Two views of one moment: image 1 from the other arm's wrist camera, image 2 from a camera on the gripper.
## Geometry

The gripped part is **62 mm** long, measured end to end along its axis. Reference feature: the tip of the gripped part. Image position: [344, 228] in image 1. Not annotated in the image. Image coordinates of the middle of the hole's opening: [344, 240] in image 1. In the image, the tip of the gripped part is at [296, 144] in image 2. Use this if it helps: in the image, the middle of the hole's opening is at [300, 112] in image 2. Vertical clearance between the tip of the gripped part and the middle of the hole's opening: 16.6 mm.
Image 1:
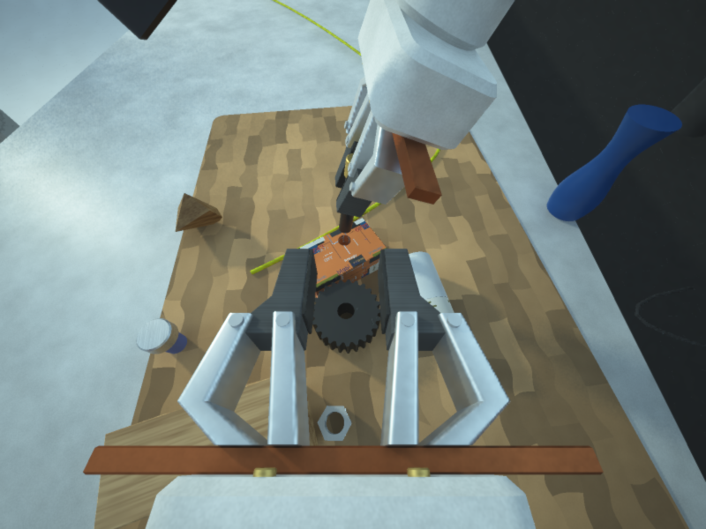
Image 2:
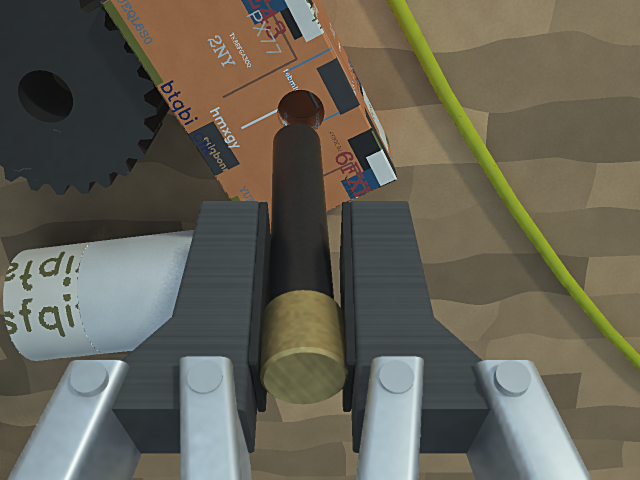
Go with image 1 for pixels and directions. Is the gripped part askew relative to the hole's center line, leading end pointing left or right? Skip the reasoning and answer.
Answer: left
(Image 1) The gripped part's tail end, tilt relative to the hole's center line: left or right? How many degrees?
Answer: right, 9°
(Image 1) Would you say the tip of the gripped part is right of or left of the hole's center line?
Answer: right
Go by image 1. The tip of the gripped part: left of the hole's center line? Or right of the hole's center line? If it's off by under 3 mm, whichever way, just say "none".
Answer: none
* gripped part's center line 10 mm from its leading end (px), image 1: [346, 219]
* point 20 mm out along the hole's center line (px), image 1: [343, 225]
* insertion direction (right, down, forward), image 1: [0.01, 0.51, 0.86]
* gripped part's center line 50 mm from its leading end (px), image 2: [302, 314]
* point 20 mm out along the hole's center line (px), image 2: [298, 146]
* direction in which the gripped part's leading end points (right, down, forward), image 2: [-0.04, -0.64, 0.77]
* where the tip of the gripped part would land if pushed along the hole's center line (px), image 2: [298, 116]
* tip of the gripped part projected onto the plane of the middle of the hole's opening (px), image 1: [345, 240]
